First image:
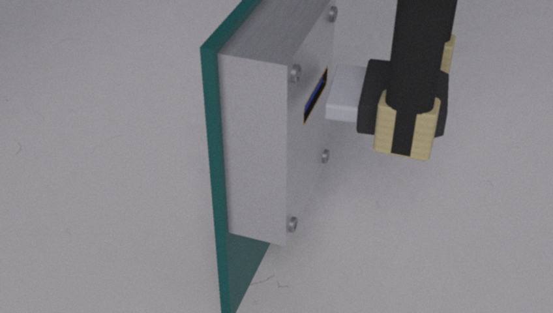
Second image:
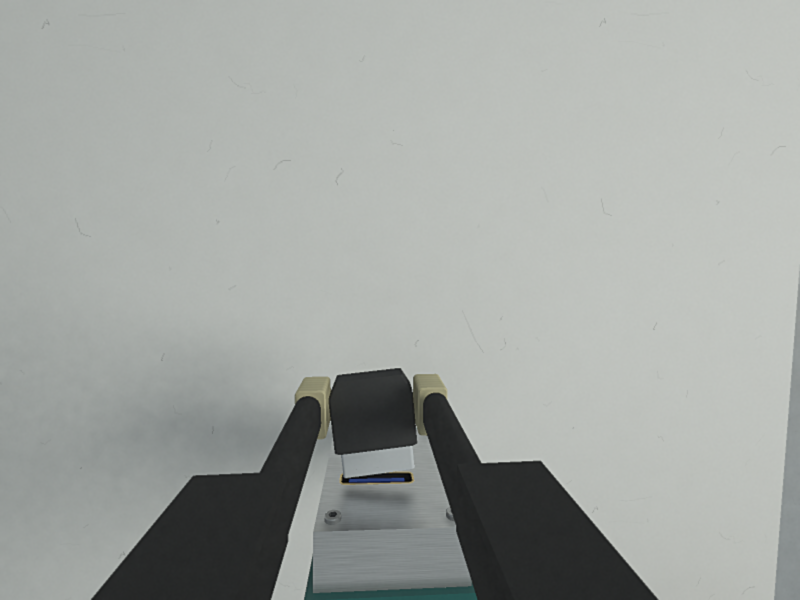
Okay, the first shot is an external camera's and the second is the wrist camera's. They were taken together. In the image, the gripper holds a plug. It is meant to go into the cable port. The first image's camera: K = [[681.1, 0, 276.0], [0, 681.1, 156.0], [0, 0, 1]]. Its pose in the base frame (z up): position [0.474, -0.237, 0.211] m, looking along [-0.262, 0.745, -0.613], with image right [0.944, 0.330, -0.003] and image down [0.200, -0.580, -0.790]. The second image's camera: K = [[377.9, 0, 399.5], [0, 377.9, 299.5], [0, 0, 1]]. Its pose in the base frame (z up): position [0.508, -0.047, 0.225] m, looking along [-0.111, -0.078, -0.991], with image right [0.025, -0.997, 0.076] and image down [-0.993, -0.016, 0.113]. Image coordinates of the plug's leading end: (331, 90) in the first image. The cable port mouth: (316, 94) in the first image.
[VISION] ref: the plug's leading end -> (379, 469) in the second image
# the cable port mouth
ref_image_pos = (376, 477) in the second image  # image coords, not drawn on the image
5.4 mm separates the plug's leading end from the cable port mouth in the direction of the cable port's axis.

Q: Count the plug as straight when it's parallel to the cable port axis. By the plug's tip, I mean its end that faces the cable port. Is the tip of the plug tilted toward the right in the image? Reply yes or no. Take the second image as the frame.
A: yes
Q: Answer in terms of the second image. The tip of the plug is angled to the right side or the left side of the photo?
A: It is angled to the right side.
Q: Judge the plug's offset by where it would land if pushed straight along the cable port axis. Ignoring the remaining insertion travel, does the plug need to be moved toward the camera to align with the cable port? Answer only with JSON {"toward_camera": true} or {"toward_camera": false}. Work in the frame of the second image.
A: {"toward_camera": false}
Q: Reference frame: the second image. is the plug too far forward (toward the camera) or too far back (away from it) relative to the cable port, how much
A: too far forward, 3.1 mm
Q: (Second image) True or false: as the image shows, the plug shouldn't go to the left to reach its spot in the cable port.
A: False
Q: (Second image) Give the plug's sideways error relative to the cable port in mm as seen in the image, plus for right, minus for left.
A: +0.7 mm
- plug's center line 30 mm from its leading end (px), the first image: (423, 101)
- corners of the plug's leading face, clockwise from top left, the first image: (337, 62), (336, 78), (324, 120), (325, 104)
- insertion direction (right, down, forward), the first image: [-0.94, -0.20, 0.26]
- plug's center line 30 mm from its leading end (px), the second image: (370, 393)
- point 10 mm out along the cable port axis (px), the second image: (377, 453)
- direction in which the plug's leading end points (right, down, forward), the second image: [0.09, 0.99, 0.12]
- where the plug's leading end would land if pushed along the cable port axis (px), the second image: (378, 482)
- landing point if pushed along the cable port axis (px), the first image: (315, 87)
